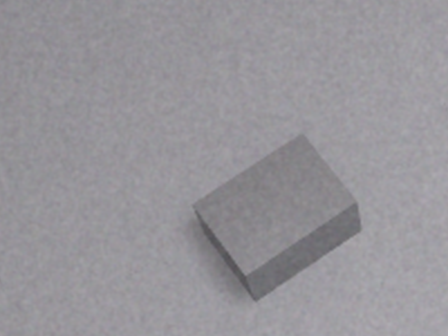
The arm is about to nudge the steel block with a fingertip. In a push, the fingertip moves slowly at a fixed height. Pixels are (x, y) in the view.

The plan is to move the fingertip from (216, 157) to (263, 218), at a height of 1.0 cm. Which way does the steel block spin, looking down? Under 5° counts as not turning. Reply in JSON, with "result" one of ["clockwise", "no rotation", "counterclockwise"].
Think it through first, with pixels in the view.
In the view, it goes mostly down.
The center of mass is at (278, 217). Projected to the push's height, it's at (280, 221).
The push's line passes left of the center of mass.
Pushing down, left of the center of mass, turns it counterclockwise.
Answer: {"result": "counterclockwise"}
